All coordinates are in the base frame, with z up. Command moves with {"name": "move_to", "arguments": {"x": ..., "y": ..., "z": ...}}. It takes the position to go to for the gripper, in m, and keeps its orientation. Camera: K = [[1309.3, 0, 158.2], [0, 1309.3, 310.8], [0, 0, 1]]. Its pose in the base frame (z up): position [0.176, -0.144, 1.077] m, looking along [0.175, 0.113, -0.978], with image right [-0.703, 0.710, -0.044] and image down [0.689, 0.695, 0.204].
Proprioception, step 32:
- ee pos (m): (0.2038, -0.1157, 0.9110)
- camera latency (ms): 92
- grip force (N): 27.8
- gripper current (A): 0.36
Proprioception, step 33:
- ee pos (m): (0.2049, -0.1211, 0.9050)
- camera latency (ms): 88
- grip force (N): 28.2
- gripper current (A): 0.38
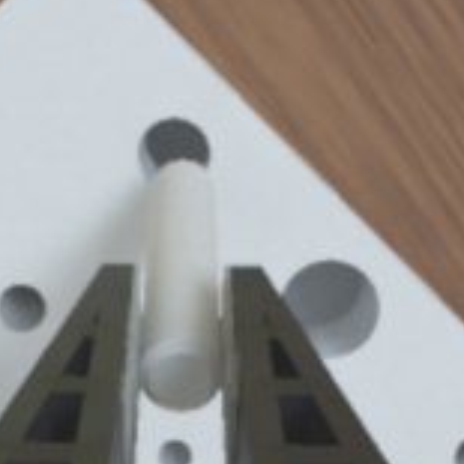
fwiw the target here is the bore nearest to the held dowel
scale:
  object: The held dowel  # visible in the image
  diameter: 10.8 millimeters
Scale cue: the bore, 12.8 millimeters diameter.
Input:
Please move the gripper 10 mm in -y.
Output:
{"name": "move_to", "arguments": {"x": 0.2049, "y": -0.1311, "z": 0.9050}}
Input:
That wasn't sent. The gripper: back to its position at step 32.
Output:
{"name": "move_to", "arguments": {"x": 0.2038, "y": -0.1157, "z": 0.9110}}
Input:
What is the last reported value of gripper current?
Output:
0.38 A
